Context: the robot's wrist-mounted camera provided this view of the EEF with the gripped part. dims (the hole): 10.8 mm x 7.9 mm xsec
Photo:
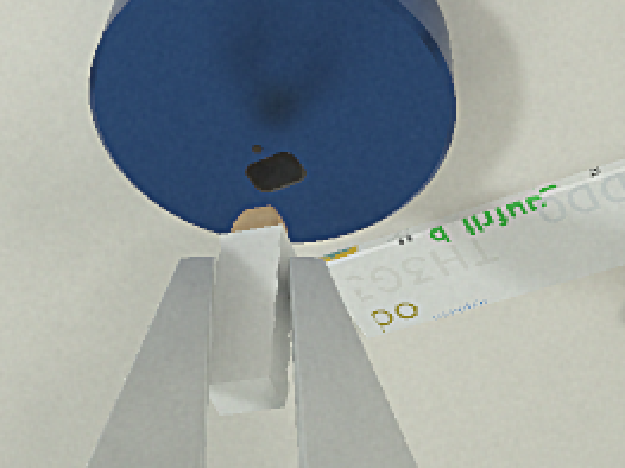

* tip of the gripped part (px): (261, 215)
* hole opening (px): (275, 172)
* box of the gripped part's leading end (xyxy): [242, 205, 280, 225]
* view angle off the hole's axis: 43°
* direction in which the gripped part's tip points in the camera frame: [0.08, -0.59, 0.80]
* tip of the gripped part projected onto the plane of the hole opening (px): (268, 164)
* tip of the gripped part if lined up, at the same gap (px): (269, 223)
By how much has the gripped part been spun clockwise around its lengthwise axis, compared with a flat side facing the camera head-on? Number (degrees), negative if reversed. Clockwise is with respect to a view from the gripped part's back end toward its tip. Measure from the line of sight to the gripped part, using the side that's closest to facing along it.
-22
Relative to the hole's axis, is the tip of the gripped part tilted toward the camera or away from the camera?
toward
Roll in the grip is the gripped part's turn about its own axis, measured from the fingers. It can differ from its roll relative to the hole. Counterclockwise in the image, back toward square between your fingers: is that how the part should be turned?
No
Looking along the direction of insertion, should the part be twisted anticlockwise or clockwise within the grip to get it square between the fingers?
clockwise
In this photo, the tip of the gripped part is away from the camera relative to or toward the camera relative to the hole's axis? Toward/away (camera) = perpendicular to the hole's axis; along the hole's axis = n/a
toward
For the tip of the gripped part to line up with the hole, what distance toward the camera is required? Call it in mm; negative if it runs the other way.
-2
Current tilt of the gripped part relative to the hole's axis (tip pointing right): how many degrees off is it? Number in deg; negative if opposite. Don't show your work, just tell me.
-1
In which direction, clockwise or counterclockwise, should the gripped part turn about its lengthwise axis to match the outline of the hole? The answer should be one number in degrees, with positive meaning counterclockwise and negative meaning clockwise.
+13
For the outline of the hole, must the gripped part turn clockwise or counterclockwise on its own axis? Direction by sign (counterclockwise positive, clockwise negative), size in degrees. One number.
+13
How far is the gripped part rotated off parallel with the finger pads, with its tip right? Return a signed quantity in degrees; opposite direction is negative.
+5
